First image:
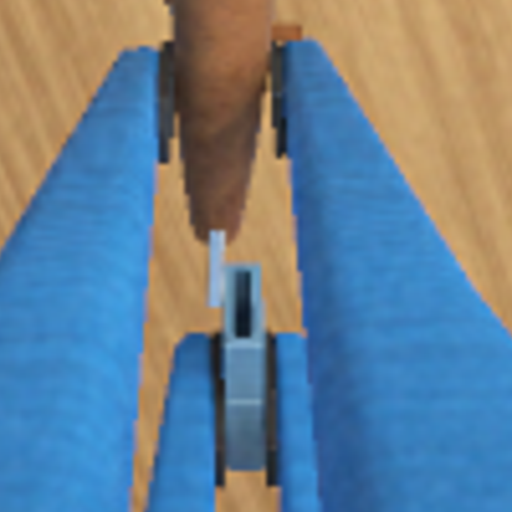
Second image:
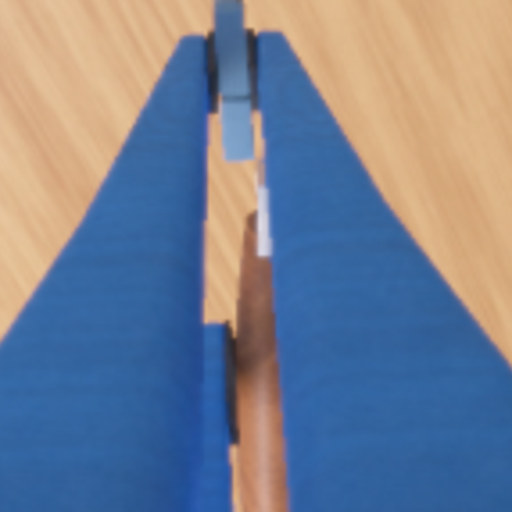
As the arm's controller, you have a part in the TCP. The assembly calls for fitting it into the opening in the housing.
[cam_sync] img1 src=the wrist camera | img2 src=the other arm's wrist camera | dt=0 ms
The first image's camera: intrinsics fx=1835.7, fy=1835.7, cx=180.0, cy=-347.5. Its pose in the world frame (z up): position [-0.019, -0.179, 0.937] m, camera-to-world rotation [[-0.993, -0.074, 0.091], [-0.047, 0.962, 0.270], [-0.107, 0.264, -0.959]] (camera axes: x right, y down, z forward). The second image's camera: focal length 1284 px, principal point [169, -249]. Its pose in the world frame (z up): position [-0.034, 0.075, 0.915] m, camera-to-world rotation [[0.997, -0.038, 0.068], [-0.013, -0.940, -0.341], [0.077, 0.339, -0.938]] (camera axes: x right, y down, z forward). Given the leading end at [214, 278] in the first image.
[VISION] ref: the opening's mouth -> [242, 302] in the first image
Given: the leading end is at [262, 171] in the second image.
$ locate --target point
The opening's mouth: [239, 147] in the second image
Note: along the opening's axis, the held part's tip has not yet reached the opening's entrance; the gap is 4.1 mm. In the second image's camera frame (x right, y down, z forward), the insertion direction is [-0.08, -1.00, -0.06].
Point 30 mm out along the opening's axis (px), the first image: [239, 118]
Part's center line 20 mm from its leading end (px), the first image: [217, 141]
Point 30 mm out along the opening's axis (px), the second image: [253, 335]
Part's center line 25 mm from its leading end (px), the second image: [266, 318]
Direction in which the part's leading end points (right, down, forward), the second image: [-0.04, -0.98, -0.17]
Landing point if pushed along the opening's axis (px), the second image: [260, 145]
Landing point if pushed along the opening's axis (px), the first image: [214, 302]

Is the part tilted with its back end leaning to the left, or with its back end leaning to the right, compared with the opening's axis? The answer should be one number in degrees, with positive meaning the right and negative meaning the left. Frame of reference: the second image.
-2

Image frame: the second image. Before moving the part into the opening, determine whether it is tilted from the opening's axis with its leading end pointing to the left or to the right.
Right

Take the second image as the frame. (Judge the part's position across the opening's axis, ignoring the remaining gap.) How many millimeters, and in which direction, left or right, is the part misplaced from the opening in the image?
3.2 mm, right

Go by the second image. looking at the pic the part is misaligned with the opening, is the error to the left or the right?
to the right

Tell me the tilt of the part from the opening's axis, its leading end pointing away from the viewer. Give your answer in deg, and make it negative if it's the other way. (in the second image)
-7

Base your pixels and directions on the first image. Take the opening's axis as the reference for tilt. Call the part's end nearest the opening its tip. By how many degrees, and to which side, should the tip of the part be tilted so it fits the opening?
2° to the right
